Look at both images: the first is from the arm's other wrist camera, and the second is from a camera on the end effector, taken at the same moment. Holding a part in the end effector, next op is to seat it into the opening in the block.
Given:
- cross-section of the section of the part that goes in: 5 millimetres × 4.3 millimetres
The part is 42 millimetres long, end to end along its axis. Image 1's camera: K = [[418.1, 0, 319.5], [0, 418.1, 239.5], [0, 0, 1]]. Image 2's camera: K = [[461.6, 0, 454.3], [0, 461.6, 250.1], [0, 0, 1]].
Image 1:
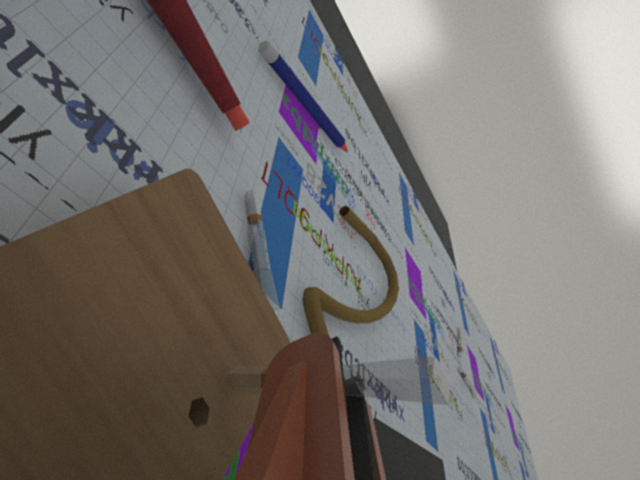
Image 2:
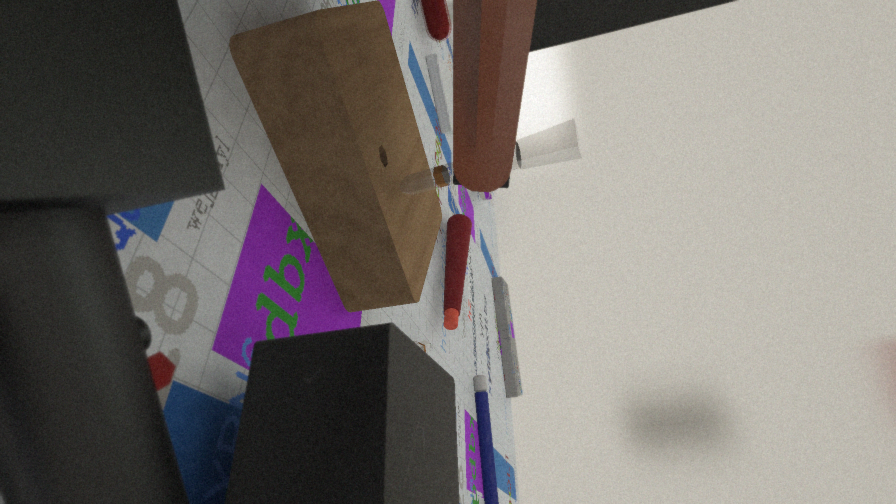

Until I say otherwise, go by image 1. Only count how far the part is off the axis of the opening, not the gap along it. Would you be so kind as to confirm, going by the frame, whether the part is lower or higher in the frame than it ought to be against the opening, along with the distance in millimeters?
Higher, 5 mm

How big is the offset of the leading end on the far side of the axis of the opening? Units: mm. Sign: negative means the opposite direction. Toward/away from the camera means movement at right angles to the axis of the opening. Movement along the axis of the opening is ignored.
7

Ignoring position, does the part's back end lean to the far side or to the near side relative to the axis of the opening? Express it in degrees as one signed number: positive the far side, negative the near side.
-1

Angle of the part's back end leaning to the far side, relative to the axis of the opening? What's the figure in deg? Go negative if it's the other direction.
-1

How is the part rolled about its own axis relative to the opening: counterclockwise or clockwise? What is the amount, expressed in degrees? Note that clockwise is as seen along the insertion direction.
23° counterclockwise

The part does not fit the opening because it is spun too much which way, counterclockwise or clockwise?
counterclockwise

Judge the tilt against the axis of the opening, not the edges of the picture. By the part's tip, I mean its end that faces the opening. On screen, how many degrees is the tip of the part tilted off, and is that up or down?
10°, up

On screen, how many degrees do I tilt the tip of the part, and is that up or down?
10°, down
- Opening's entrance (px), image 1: (199,412)
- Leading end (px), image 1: (229,379)
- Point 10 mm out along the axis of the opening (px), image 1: (242,404)
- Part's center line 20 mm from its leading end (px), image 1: (316,380)
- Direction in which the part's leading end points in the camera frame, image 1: [-0.87, 0.15, 0.47]
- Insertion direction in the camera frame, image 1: [-0.86, 0.31, 0.41]
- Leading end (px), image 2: (402,187)
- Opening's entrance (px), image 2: (383,156)
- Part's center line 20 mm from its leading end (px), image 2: (479,165)
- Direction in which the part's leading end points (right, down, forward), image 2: [-0.91, 0.19, 0.36]
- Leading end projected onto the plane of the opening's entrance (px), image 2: (394,189)
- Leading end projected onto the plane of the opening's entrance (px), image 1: (221,381)
